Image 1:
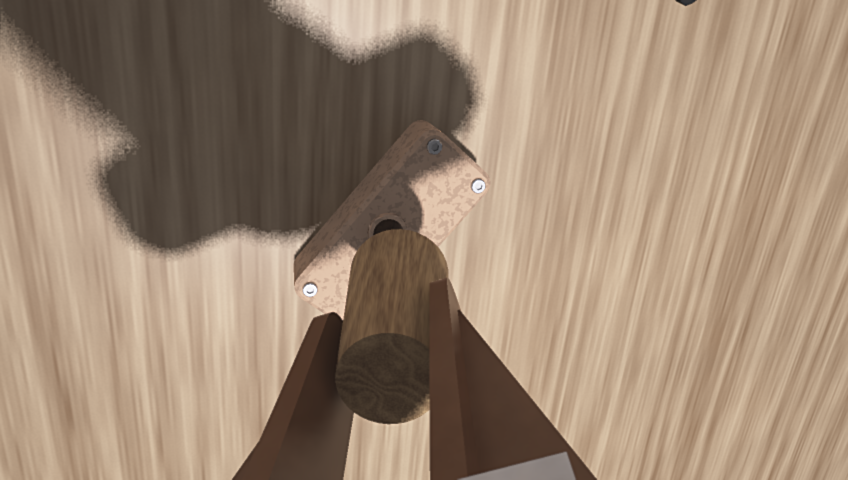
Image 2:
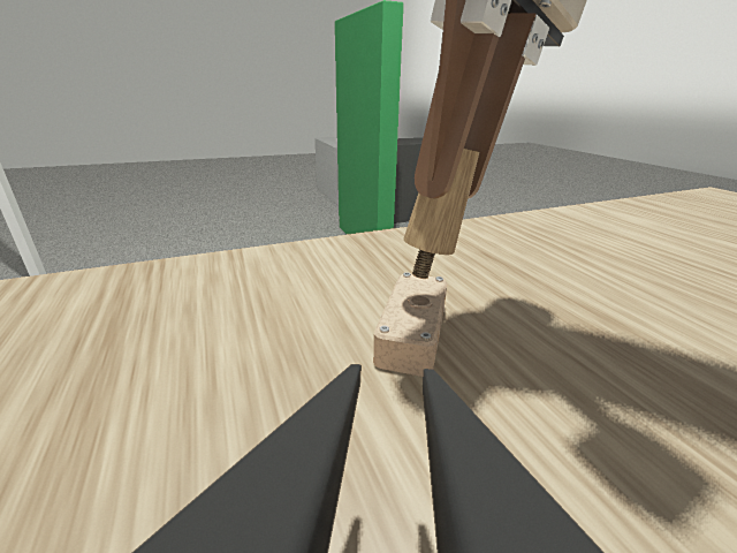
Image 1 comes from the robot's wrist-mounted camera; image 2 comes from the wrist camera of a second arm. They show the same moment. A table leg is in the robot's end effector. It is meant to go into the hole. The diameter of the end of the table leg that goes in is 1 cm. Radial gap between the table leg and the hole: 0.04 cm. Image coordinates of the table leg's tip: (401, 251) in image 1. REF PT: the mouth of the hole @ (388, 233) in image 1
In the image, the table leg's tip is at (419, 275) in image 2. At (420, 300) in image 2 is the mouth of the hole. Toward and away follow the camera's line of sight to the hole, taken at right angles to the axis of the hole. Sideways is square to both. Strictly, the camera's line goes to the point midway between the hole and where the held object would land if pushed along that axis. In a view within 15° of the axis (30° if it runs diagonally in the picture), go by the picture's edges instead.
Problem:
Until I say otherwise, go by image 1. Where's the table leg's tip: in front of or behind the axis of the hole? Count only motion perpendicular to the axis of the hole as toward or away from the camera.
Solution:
Behind
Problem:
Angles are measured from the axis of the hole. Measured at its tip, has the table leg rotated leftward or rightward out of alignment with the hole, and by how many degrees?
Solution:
Rightward, 12°
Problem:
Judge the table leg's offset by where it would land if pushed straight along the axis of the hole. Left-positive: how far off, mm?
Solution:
-1.4 mm
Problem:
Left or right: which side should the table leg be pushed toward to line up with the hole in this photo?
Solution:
left
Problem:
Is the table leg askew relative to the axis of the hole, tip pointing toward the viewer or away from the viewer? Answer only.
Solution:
Away
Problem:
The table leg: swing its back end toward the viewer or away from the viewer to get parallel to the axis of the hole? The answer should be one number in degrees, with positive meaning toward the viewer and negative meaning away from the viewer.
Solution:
-6
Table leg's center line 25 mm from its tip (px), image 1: (398, 284)
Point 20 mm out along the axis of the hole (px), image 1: (398, 255)
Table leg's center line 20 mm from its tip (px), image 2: (429, 242)
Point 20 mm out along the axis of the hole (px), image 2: (423, 270)
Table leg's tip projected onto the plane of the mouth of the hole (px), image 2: (417, 301)
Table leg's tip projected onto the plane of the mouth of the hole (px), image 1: (392, 233)
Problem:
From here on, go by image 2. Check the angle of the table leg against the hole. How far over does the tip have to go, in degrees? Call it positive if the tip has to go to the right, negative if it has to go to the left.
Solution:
+11°
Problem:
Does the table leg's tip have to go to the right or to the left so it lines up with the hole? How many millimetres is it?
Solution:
1.5 mm right
